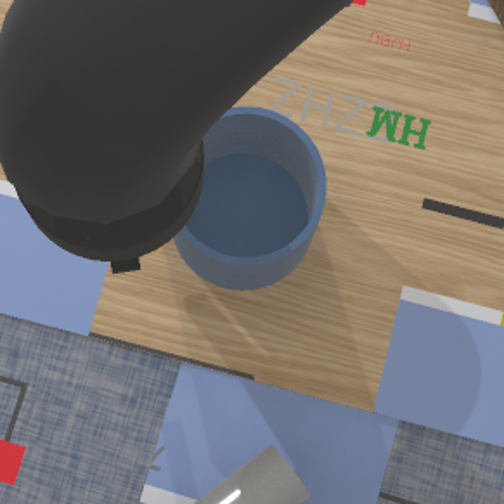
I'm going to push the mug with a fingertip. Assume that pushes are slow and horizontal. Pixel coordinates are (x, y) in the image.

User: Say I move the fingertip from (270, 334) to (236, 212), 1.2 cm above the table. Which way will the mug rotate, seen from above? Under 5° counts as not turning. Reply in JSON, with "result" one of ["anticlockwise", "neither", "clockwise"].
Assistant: {"result": "neither"}
